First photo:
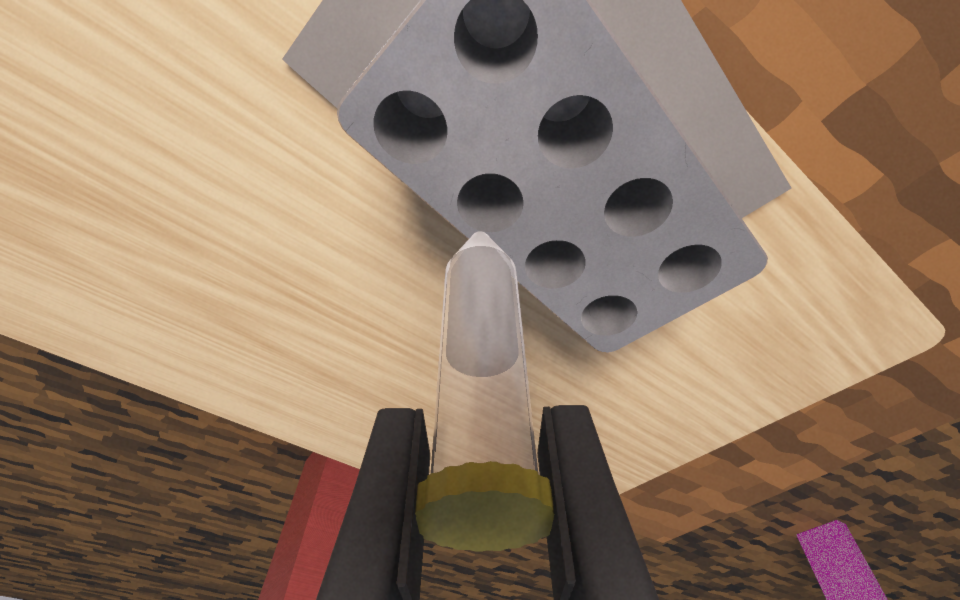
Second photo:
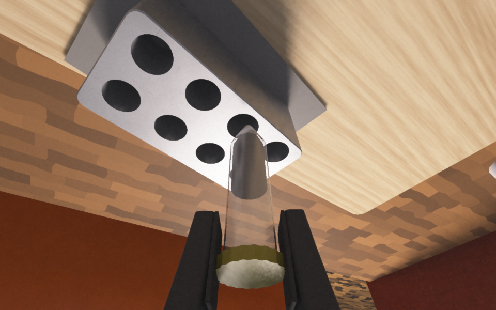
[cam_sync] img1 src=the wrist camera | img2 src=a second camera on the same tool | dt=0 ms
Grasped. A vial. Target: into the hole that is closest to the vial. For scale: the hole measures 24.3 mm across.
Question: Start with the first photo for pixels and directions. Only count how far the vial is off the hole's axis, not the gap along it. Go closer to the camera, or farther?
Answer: Closer.
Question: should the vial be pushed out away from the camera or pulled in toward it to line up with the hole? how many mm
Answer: pulled in toward the camera, 7.4 mm
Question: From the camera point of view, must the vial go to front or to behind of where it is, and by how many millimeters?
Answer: To front, 7.4 mm
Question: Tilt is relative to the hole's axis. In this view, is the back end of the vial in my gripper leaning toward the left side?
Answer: No
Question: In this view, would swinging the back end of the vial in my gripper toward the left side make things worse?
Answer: No
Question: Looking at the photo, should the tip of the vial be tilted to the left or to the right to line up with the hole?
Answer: To the right.
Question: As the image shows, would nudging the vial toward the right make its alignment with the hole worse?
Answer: No
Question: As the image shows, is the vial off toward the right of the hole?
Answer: No
